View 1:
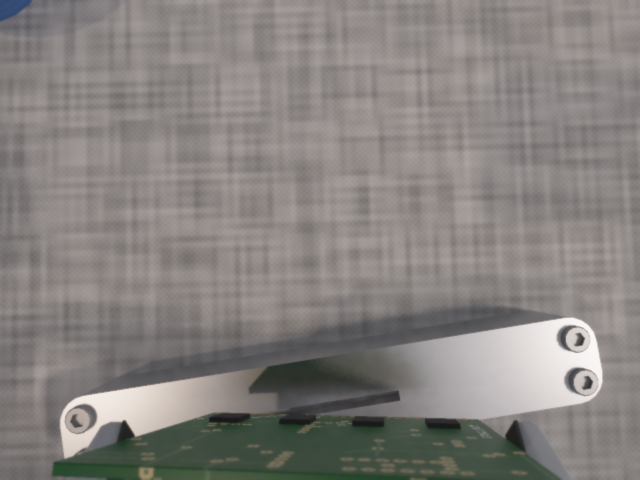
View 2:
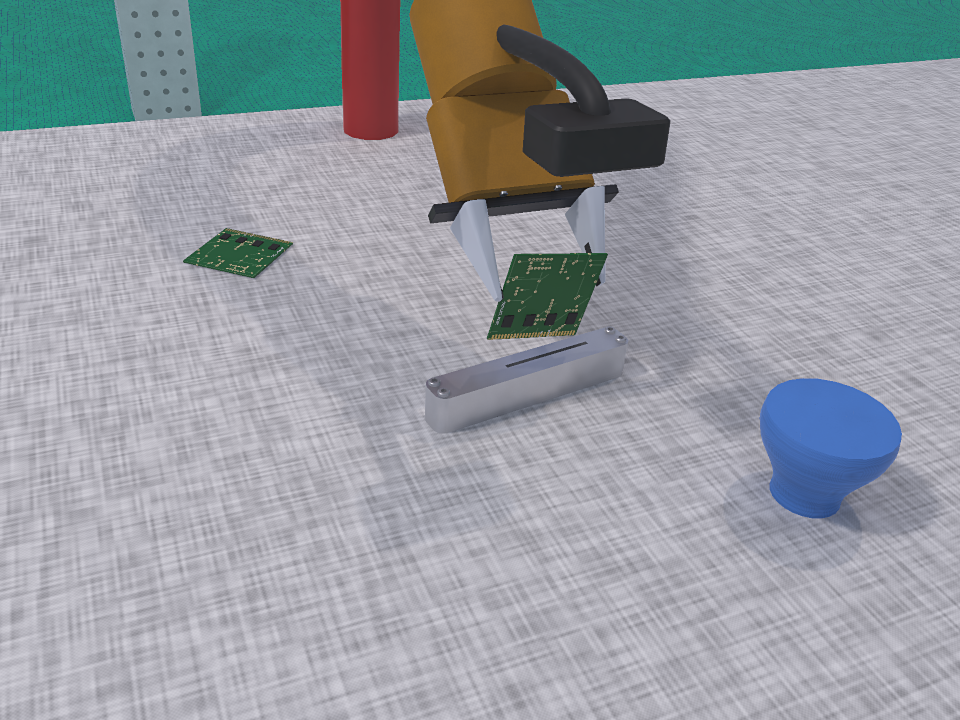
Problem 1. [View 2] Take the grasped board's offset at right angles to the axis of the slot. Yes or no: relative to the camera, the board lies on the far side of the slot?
No

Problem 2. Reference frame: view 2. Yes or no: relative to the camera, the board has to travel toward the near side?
No

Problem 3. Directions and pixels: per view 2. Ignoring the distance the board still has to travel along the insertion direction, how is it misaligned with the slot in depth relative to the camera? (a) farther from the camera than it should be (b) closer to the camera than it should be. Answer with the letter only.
b

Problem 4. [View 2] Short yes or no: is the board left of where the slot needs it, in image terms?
Yes

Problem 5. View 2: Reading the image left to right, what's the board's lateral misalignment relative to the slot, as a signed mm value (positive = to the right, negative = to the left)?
-11 mm

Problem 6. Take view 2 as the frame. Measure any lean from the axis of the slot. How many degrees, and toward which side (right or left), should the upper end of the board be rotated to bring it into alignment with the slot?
11° to the left

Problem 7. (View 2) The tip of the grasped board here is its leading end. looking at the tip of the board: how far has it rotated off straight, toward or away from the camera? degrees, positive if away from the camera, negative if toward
+4°

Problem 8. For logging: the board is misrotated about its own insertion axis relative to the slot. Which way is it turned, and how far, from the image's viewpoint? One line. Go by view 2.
clockwise 9 degrees
